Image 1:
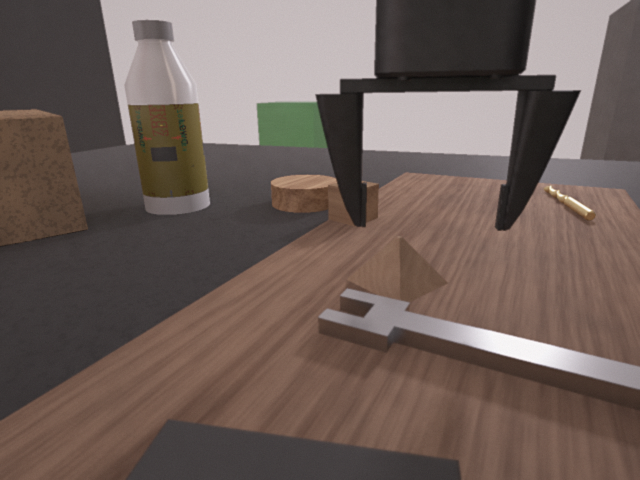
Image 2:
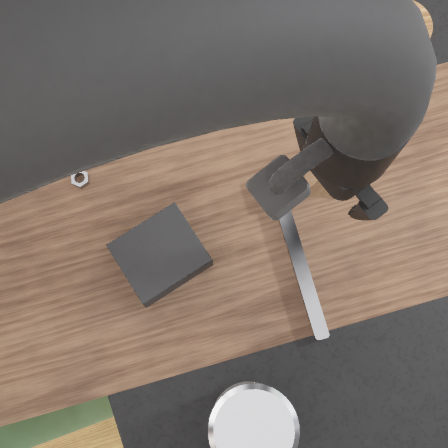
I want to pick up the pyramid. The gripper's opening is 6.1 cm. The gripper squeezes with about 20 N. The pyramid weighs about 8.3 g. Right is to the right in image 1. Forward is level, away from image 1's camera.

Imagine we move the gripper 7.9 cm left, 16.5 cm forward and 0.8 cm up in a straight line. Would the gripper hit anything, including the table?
No.
